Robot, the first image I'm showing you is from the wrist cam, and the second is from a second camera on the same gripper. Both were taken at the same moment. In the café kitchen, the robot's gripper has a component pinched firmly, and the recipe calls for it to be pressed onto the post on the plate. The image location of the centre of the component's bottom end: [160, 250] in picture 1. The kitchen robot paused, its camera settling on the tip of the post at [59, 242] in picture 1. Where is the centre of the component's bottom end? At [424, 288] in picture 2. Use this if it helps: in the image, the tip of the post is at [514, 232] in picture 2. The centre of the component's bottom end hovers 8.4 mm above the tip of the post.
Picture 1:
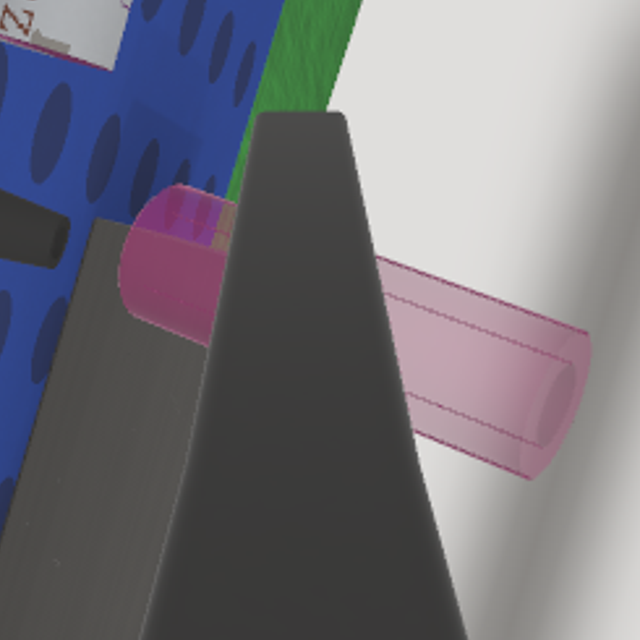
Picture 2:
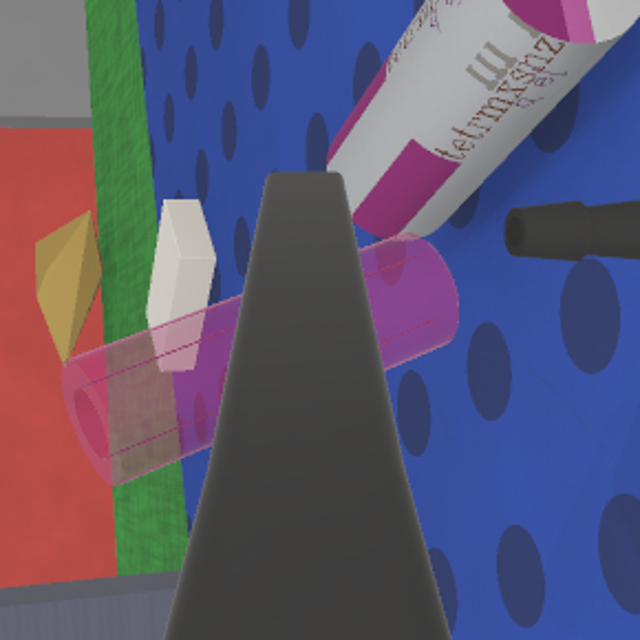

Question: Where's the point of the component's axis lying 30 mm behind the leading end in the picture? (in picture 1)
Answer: [542, 399]
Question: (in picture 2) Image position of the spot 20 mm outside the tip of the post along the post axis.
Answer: [292, 236]
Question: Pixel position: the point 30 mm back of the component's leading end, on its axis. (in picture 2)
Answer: [102, 418]
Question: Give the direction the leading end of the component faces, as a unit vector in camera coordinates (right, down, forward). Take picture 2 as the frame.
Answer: [0.84, -0.34, 0.43]
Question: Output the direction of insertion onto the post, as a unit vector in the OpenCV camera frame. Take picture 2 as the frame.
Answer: [0.95, -0.05, 0.31]
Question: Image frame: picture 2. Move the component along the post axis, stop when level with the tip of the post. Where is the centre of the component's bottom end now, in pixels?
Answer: [514, 285]
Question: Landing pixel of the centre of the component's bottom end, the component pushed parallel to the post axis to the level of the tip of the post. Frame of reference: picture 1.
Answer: [49, 217]
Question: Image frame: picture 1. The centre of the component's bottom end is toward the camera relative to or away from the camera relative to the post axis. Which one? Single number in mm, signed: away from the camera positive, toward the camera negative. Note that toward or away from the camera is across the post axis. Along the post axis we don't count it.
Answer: -4.3
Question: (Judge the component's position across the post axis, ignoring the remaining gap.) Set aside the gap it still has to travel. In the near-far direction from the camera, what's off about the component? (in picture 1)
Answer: It's too near the camera.
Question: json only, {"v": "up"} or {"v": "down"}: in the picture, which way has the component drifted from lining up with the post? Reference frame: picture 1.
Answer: {"v": "up"}
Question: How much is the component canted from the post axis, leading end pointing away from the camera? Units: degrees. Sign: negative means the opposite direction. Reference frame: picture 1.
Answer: 19
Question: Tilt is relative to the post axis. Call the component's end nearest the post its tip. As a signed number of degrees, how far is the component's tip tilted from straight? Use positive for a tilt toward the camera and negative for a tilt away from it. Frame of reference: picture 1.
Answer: -19°
